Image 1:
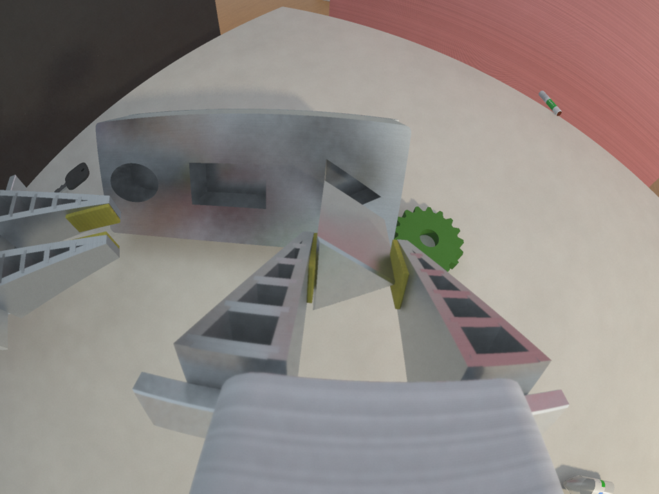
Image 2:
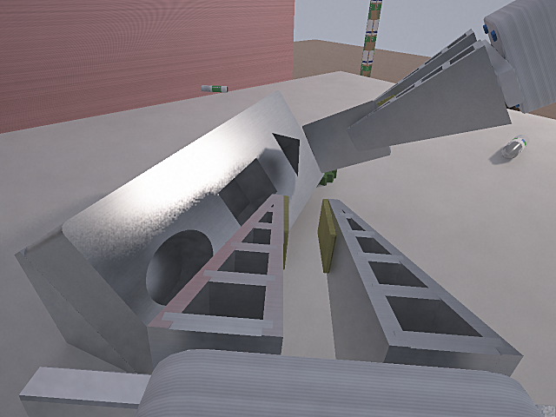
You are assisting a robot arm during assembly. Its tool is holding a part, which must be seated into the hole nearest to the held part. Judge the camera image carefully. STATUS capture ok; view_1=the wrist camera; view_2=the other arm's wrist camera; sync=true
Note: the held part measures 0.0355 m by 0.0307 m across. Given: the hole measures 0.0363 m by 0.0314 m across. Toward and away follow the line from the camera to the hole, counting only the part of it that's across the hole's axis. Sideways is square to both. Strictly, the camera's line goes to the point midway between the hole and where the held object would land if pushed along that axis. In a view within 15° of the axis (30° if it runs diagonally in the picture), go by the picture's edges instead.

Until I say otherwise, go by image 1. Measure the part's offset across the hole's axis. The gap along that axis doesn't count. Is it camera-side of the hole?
No.
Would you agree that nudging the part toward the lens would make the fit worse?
No
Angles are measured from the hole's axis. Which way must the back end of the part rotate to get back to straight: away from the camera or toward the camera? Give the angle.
Toward the camera, 7°
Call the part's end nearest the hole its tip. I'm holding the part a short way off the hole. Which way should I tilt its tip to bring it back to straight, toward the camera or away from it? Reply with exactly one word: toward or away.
away
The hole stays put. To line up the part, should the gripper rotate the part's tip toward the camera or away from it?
Rotate the tip 7° away from the camera.
